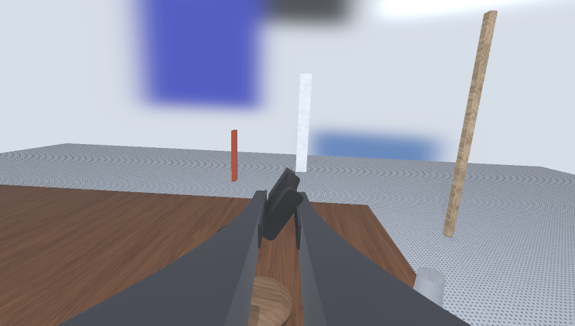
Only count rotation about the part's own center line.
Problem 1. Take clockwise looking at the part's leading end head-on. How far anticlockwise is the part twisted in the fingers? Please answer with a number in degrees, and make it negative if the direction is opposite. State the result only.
+31.1
